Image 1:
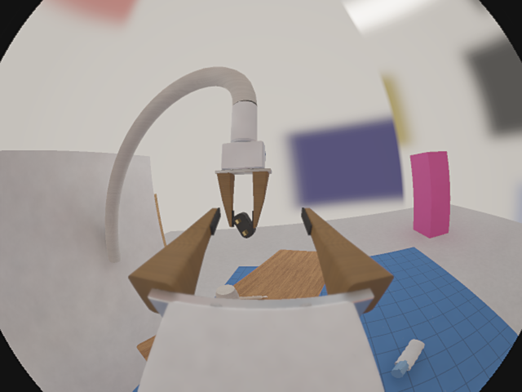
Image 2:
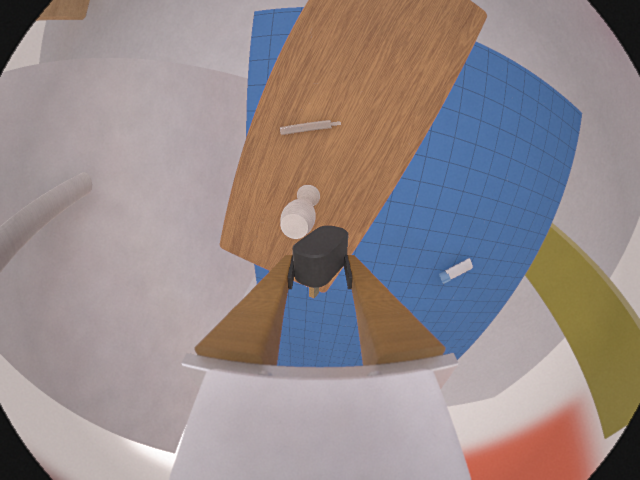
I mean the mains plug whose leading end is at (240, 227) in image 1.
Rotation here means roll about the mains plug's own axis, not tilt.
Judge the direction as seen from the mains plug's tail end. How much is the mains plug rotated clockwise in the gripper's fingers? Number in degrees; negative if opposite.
+31
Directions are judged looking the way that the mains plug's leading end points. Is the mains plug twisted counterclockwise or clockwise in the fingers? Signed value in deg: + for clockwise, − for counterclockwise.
+31
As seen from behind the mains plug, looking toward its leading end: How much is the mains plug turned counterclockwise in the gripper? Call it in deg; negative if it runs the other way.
-31
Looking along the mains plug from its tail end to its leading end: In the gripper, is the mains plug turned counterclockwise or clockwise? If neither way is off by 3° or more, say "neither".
clockwise
